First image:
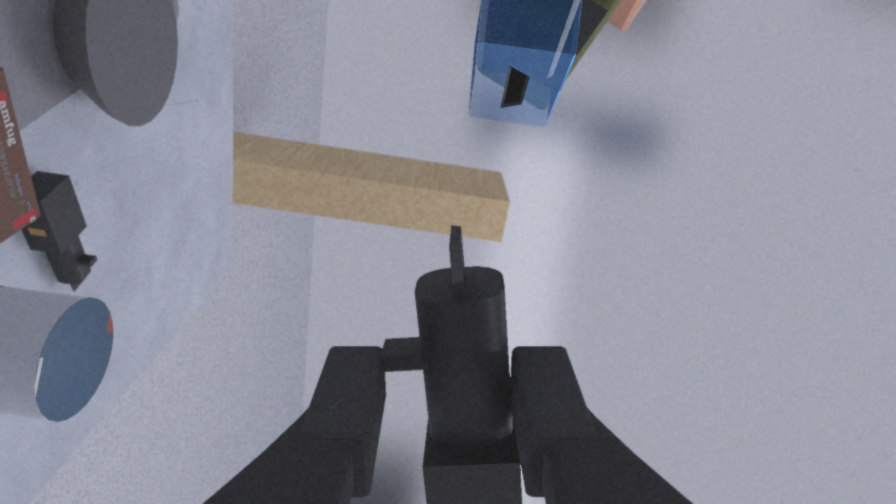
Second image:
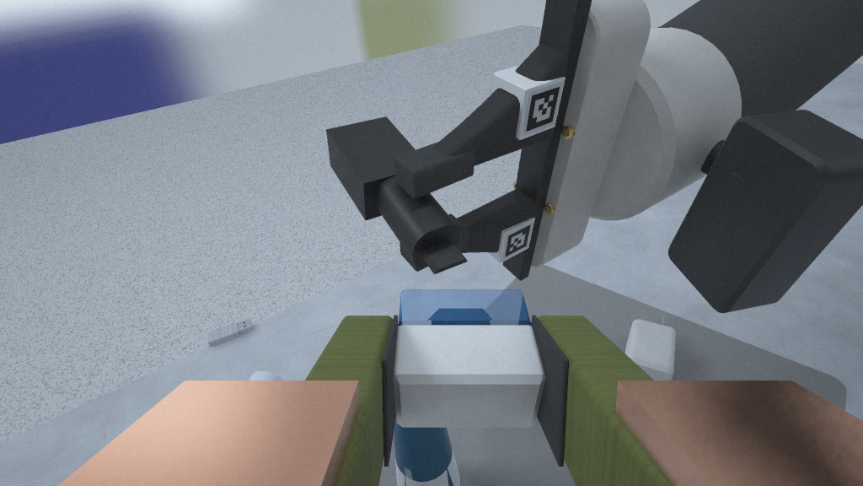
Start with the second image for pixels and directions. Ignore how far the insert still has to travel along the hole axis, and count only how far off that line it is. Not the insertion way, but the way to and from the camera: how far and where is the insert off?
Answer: 6.4 mm too far from the camera
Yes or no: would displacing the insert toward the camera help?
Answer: Yes
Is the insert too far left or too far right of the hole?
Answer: left
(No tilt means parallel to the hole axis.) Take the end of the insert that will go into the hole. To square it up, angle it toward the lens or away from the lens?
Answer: Toward the lens
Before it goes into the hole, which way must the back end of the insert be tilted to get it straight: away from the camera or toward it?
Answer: The back end must be tilted 17° away from the camera.
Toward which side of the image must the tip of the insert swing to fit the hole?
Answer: Left
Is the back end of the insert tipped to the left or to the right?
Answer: left
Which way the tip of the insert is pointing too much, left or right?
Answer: It points too much to the right.
